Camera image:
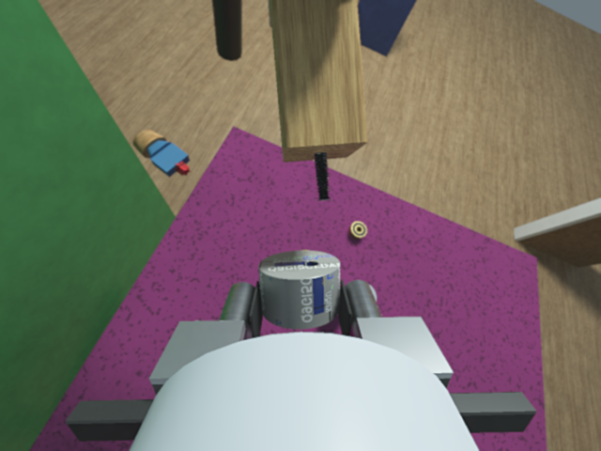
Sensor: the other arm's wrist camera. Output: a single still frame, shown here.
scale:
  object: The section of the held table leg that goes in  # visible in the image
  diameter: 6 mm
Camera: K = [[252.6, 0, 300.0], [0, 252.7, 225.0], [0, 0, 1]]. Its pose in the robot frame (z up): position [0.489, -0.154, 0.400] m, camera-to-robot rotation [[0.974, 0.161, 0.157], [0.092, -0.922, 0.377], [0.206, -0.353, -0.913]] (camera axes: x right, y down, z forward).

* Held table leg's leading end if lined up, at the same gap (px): (308, 201)
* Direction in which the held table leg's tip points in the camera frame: [0.09, 0.99, 0.09]
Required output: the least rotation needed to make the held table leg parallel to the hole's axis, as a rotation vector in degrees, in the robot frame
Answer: [7, 3, -1]
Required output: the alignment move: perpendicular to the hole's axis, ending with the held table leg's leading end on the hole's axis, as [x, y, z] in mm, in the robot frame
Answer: [-6.5, -1.2, -0.9]
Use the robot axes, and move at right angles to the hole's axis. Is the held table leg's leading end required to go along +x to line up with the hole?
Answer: No
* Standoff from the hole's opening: 28 mm
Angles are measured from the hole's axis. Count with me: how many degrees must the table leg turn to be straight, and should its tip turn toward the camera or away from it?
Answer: 7 degrees, away from the camera.
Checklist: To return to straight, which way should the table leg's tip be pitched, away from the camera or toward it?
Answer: The tip should be pitched 7° away from the camera.
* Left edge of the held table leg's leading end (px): (317, 201)
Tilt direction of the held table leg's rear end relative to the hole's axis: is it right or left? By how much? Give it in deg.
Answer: Left, 4°
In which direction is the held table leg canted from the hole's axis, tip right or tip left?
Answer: Right
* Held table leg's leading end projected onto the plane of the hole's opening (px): (325, 262)
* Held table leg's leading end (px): (324, 200)
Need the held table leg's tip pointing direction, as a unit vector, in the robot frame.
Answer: [0.26, -0.87, -0.41]
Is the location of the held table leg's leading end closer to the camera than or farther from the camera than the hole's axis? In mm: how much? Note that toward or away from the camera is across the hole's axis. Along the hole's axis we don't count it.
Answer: Farther, 1 mm
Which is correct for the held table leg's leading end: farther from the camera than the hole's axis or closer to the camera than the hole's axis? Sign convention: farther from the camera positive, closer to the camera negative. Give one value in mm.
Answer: 1
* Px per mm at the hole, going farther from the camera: 0.8
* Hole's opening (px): (310, 263)
